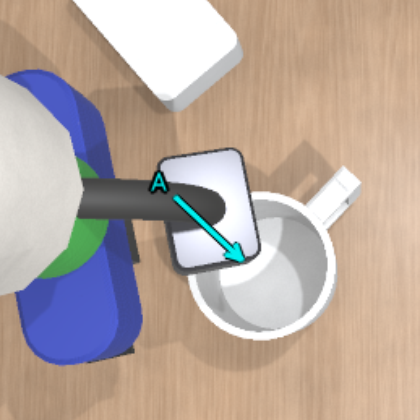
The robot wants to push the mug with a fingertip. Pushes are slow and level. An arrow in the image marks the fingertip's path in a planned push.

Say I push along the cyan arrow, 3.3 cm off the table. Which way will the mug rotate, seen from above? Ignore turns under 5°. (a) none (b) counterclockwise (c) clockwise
b
